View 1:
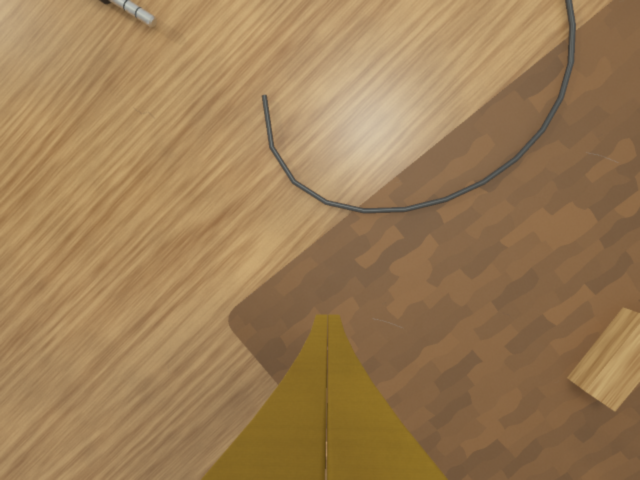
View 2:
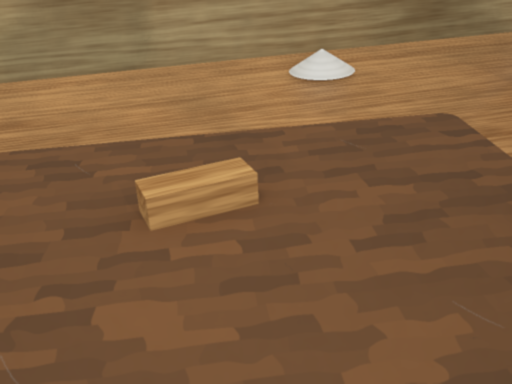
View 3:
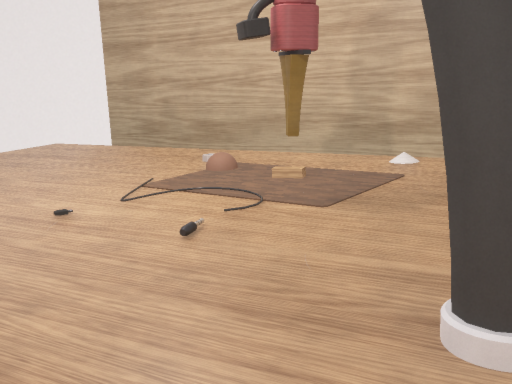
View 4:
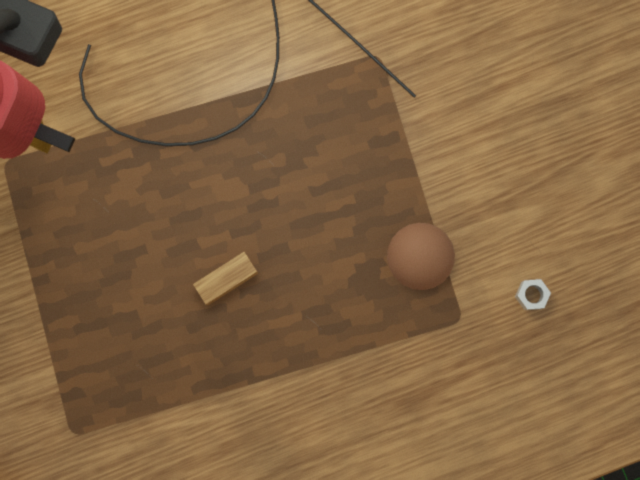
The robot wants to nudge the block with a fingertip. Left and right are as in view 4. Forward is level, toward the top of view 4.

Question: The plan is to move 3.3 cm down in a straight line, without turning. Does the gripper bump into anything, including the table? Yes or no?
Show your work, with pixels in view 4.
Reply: Path of the gripper's tip: (47, 143) to (59, 152)
Height above the table: 9.0 cm to 5.7 cm
Nothing is in the way.
Answer: No
